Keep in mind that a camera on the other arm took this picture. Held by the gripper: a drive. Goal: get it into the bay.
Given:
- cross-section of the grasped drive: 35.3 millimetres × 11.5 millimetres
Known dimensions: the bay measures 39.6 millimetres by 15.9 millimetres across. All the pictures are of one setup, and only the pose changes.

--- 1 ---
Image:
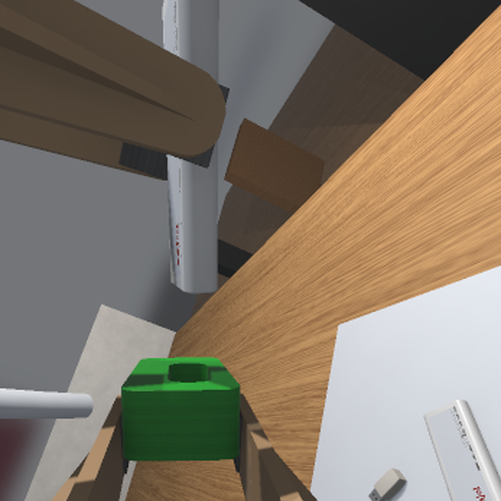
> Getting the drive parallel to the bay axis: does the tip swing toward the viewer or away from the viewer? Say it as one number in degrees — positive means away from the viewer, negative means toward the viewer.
-11
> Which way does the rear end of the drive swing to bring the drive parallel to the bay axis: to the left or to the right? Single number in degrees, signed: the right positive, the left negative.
0
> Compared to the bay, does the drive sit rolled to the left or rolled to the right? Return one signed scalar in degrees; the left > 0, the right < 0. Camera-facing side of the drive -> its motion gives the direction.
-9

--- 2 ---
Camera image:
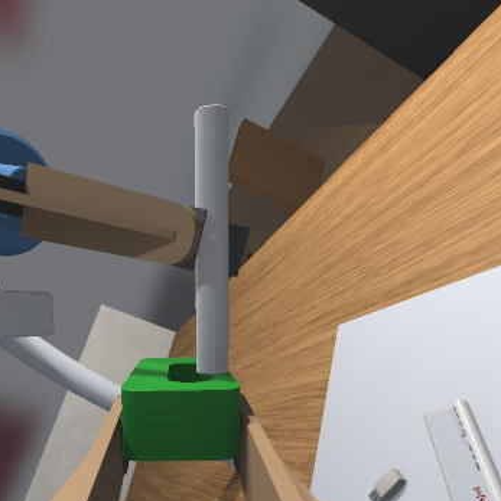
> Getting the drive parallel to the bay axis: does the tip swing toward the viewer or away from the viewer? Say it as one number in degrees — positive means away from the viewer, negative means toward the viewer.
0
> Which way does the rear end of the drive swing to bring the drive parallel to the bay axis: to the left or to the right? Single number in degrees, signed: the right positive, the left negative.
0
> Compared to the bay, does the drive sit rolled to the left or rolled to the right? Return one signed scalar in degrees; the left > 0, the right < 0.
9

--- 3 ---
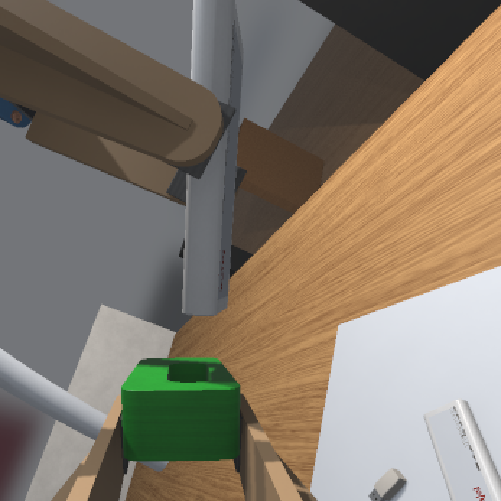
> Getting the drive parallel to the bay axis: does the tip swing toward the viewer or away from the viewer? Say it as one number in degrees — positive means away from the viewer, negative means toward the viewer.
-6
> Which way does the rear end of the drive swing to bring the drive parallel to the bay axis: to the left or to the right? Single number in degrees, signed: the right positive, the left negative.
-3
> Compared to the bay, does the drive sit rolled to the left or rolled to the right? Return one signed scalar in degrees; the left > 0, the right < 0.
16

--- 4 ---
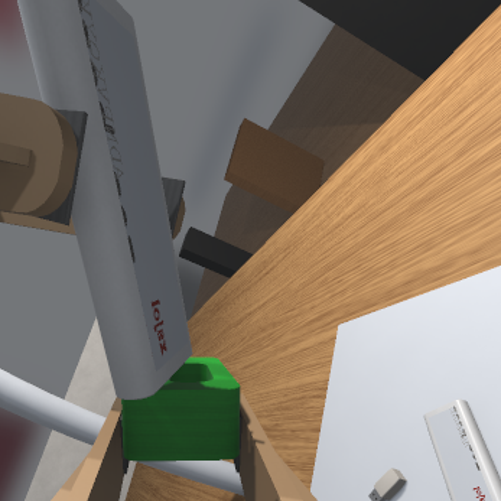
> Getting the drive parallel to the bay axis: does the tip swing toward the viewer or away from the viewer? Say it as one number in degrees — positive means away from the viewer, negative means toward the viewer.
-10
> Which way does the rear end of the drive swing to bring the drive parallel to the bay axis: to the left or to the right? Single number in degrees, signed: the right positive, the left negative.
10
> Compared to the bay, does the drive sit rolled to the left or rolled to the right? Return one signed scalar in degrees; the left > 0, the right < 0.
23

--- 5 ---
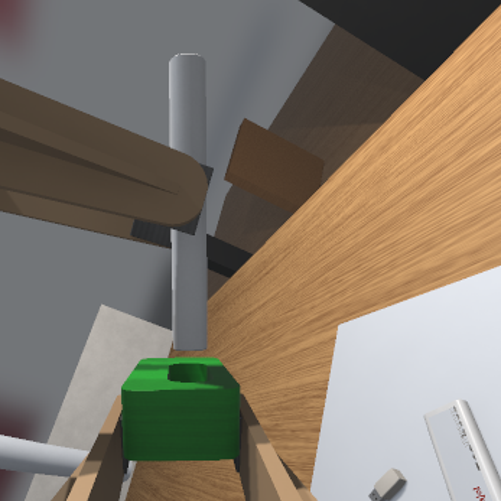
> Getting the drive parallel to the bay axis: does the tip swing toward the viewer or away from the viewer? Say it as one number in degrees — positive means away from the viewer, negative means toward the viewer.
0
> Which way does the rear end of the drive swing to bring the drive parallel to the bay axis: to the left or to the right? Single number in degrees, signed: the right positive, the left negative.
0
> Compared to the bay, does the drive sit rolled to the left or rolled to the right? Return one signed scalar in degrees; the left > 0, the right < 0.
0
